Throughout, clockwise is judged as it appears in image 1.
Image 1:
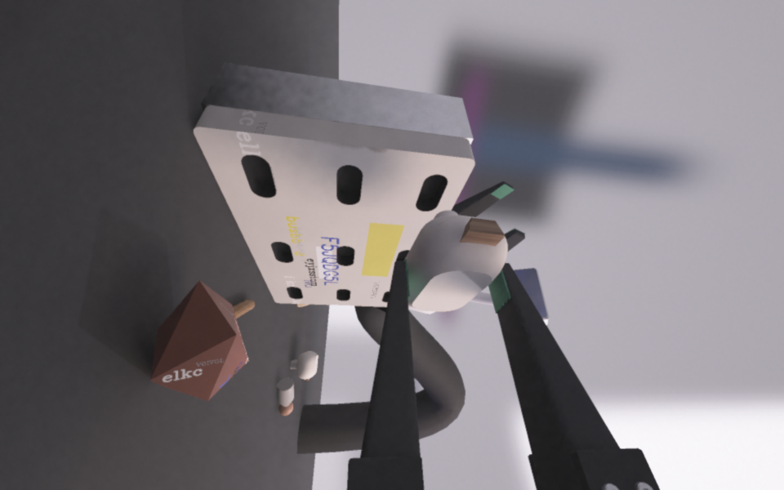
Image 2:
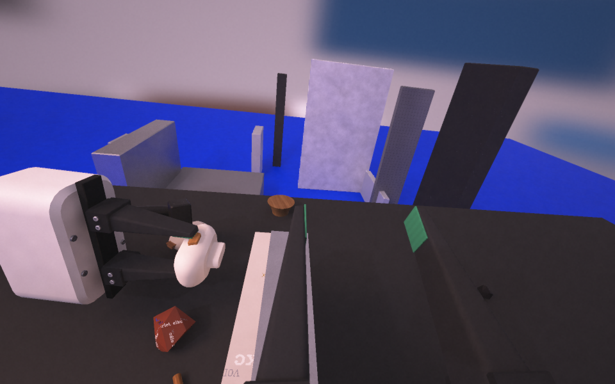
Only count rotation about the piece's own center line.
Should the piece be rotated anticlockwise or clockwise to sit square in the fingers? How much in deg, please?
anticlockwise, 8 degrees
